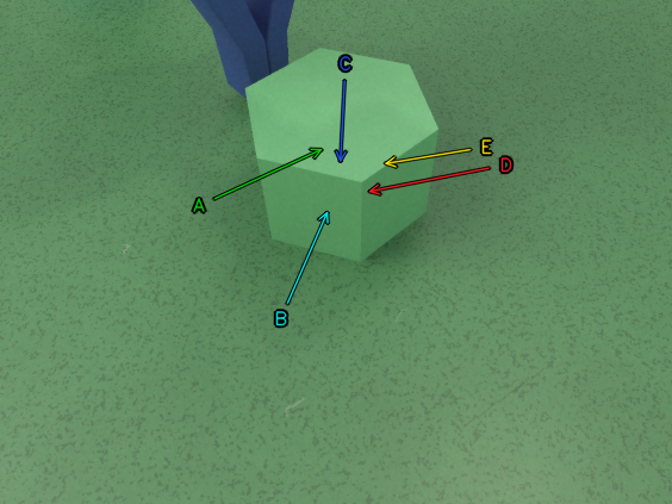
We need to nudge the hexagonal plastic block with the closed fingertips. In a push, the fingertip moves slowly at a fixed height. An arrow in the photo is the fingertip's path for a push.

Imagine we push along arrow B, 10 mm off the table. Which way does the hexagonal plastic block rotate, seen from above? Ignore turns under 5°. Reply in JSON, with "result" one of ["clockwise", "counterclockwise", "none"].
{"result": "none"}
